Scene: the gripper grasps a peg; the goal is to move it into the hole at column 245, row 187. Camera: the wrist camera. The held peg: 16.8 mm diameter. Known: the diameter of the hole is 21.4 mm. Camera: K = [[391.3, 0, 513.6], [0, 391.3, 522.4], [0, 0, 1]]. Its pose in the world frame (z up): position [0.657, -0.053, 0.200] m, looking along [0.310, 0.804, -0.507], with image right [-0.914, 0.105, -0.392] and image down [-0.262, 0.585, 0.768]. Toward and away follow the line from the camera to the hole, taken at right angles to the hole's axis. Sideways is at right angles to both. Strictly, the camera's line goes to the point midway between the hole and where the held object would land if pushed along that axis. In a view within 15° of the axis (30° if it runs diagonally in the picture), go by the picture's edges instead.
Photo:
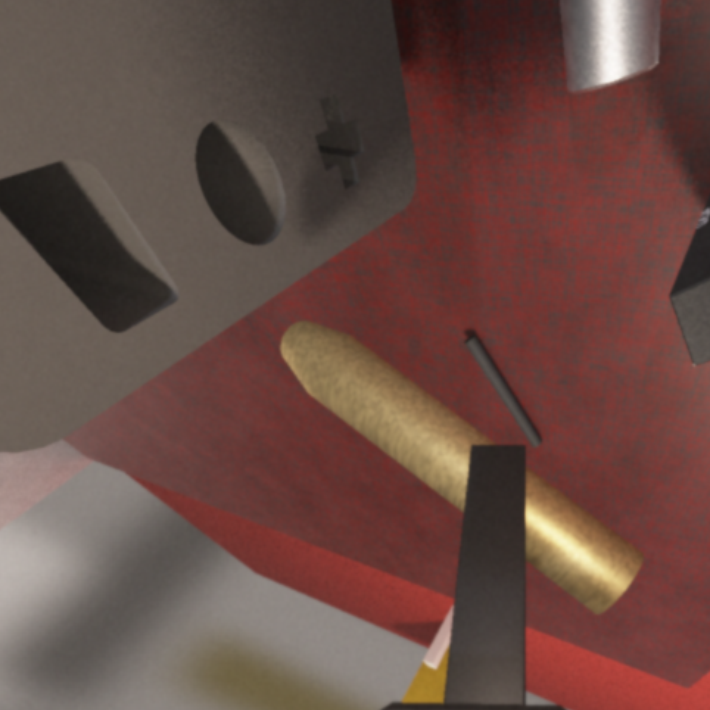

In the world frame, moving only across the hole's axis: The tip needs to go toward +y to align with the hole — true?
No
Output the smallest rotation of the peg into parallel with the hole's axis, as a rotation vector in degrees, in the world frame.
[-1, -11, 16]
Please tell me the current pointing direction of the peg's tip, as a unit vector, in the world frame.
[0.91, -0.37, -0.19]
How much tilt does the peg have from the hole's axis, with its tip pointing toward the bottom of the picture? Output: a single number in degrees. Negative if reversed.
-19
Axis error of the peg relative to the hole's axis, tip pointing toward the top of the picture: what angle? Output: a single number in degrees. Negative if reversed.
19
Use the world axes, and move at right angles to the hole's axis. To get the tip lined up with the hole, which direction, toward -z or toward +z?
-z
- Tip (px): [301, 343]
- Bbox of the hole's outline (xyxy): [195, 119, 285, 245]
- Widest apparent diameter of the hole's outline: 134 px
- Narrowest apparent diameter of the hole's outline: 78 px
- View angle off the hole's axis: 41°
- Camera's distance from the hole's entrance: 13.0 cm
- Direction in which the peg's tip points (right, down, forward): [-0.79, -0.60, 0.08]
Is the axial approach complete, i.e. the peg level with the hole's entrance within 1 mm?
No
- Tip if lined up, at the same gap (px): [312, 200]
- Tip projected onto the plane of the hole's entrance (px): [240, 325]
